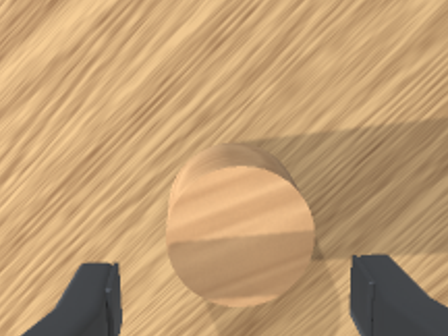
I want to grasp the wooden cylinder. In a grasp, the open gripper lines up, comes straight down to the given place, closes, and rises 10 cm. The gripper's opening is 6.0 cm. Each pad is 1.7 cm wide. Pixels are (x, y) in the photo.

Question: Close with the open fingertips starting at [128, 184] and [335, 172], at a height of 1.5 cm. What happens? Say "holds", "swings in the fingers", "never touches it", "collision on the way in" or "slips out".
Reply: holds
